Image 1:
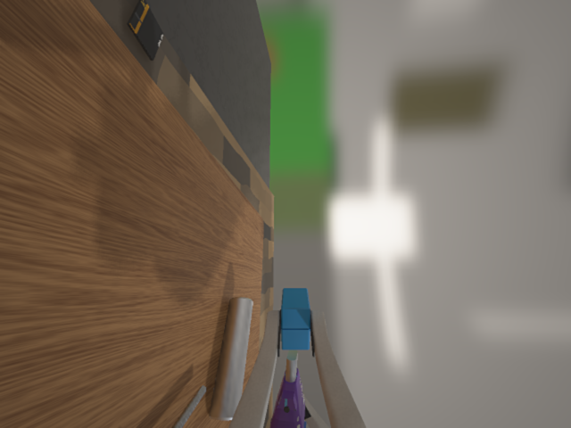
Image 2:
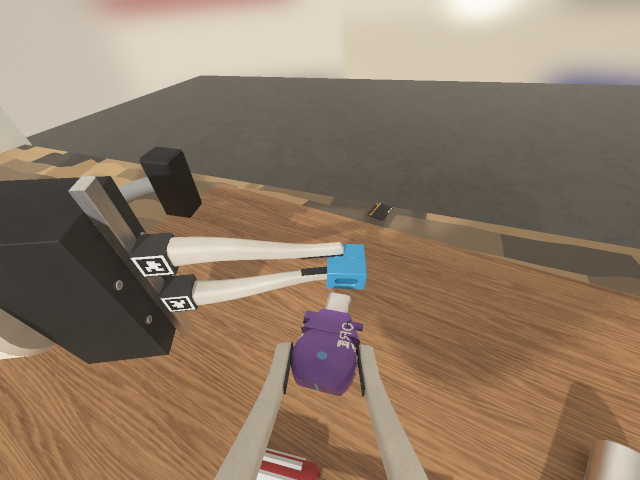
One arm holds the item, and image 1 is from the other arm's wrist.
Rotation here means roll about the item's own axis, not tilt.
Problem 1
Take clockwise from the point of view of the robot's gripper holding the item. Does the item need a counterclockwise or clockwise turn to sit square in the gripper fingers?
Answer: clockwise
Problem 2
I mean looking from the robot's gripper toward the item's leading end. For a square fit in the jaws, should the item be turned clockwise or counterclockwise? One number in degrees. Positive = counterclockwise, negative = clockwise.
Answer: -7
